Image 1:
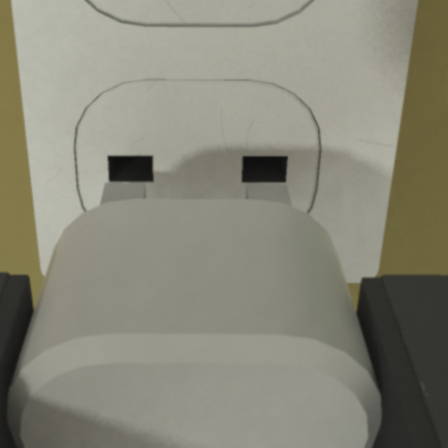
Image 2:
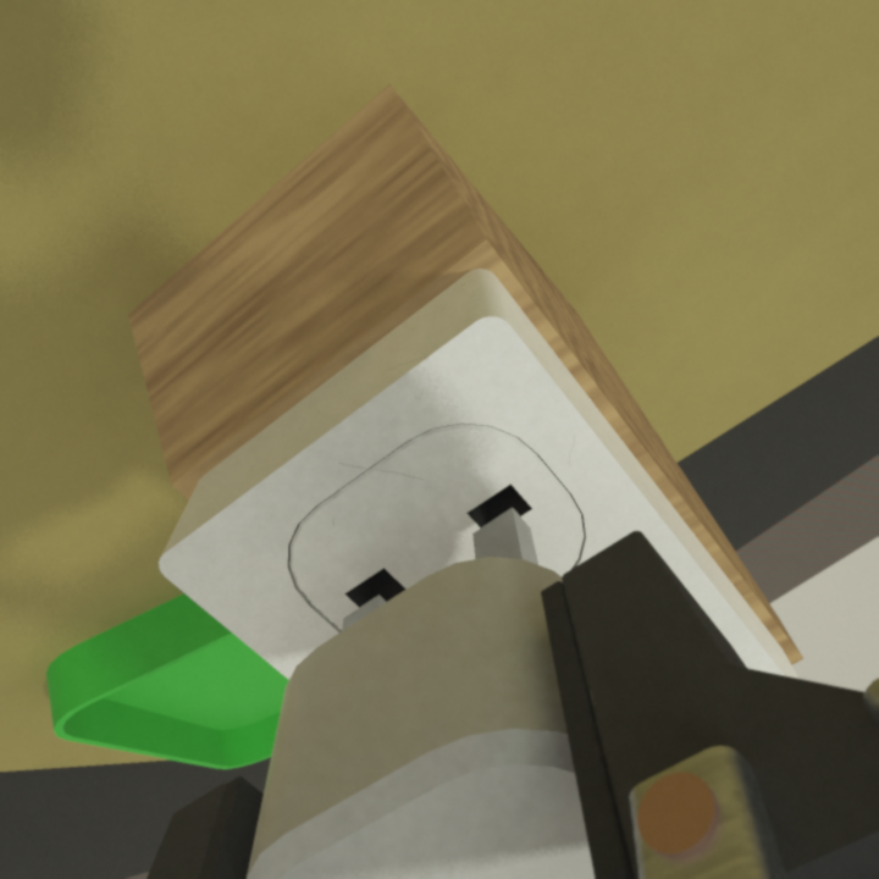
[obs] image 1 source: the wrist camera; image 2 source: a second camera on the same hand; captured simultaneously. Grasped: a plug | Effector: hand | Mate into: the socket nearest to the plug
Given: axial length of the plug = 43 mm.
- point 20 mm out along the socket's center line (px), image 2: [438, 654]
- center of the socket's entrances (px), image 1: [197, 169]
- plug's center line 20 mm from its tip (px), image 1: [195, 279]
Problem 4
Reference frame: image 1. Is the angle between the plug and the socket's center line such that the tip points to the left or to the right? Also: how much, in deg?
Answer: 0°
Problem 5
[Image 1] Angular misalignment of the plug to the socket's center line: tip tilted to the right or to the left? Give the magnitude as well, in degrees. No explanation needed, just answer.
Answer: 0°
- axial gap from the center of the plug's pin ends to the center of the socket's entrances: 5.5 mm
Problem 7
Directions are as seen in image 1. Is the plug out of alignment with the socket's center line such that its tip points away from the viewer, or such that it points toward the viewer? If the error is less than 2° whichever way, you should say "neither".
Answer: neither
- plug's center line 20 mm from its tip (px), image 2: [437, 683]
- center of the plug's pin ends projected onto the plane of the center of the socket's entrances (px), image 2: [433, 547]
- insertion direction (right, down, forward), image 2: [-0.02, -0.47, 0.88]
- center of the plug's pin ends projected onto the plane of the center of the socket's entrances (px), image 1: [195, 173]
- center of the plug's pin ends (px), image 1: [195, 192]
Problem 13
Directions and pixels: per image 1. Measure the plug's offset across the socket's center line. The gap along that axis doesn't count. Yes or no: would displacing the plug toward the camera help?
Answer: Yes
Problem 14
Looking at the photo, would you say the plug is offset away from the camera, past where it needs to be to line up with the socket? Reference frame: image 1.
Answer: Yes
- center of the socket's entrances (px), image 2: [436, 552]
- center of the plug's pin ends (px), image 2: [434, 572]
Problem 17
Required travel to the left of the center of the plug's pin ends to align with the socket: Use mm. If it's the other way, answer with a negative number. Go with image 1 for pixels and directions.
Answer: -0.3
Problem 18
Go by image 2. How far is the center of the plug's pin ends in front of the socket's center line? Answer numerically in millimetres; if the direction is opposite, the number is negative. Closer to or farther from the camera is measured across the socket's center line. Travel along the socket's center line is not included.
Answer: +0.9
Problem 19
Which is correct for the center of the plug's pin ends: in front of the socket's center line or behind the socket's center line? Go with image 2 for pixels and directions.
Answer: in front
